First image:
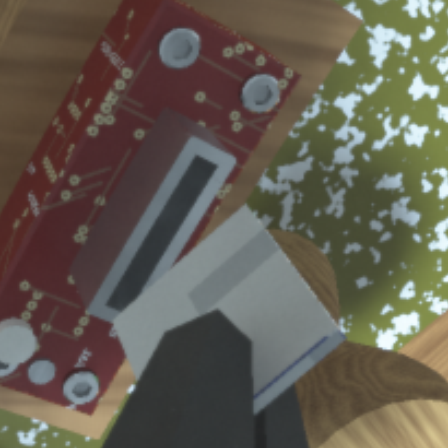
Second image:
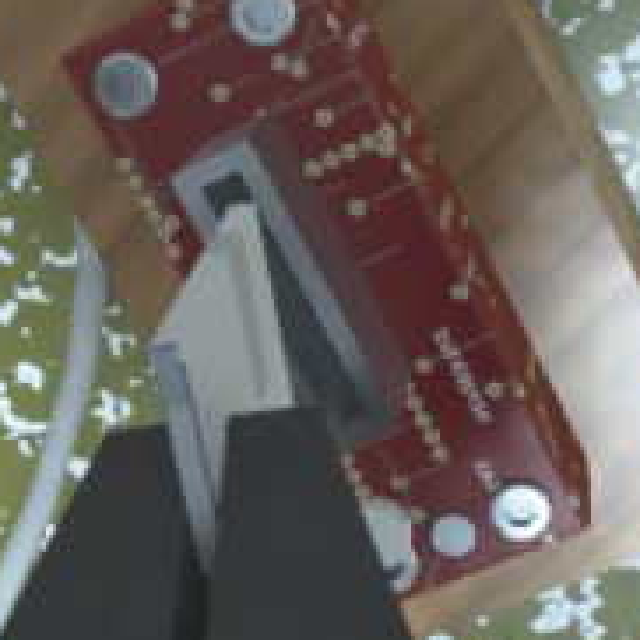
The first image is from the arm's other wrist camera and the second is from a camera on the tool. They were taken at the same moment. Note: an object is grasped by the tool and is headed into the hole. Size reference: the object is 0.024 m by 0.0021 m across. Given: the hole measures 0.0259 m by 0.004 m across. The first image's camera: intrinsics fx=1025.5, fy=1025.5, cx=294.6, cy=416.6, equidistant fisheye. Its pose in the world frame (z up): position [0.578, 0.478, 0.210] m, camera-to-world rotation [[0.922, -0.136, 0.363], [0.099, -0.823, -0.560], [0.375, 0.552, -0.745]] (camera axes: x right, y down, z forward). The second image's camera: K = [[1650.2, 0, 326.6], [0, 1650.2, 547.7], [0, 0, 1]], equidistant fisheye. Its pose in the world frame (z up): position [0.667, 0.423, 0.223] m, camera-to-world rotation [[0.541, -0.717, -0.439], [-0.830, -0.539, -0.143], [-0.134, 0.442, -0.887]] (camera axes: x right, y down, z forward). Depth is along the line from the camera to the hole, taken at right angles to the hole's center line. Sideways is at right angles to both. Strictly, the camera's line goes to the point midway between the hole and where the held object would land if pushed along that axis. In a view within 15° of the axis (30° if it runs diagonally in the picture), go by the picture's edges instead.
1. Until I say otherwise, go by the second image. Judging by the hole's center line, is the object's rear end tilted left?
No

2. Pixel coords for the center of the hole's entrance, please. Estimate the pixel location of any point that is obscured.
(286, 303)

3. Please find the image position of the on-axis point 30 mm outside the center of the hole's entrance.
(223, 427)

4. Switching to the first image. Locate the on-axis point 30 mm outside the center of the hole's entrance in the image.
(228, 339)

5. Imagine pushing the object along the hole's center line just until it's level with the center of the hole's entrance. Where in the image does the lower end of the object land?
(161, 235)

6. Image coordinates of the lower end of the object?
(182, 266)

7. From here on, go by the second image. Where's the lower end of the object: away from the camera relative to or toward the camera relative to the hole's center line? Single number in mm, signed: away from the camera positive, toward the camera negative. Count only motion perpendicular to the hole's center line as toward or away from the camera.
-0.2

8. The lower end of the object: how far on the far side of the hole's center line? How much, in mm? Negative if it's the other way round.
-0.2

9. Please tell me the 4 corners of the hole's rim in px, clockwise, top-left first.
(200, 188), (238, 169), (370, 415), (332, 431)

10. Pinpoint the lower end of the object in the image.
(268, 337)

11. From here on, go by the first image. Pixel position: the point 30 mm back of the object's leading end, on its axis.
(253, 393)

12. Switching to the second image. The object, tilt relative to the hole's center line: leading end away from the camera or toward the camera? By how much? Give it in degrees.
Toward, 1.5 deg

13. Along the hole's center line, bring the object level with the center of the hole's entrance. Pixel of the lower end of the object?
(287, 301)

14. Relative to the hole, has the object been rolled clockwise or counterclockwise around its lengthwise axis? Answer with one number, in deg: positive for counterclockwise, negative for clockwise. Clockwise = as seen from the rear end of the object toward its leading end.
-18.2

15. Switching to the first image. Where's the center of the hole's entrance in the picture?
(160, 236)

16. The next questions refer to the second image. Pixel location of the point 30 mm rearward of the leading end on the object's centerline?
(205, 496)

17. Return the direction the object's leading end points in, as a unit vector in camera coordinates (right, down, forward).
[0.11, -0.48, 0.87]

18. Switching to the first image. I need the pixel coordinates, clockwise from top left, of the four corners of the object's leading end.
(111, 319), (245, 203), (254, 213), (121, 328)

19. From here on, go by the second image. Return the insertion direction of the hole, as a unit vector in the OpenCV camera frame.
[0.13, -0.44, 0.89]
